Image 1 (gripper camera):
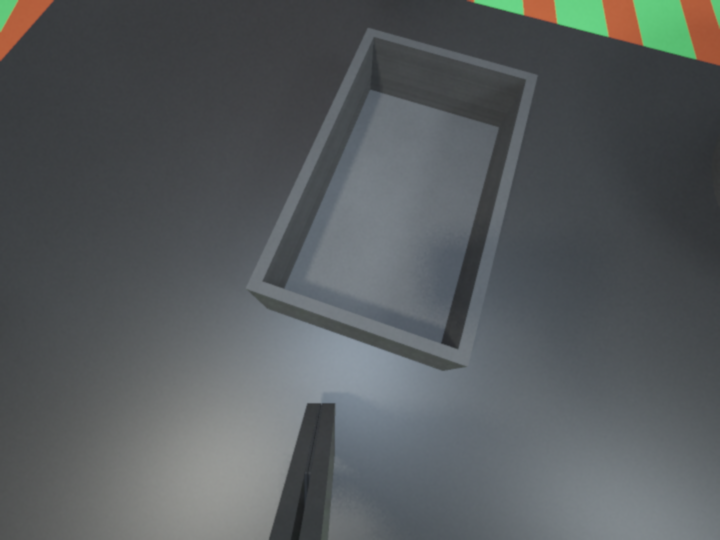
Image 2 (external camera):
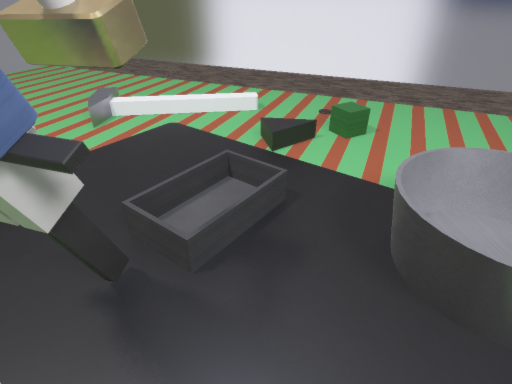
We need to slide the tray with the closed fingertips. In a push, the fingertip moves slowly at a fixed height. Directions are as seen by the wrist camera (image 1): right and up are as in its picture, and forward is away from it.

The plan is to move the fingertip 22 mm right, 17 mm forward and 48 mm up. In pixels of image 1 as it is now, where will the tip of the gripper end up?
[381, 286]

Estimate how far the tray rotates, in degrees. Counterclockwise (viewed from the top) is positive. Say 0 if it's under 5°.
0
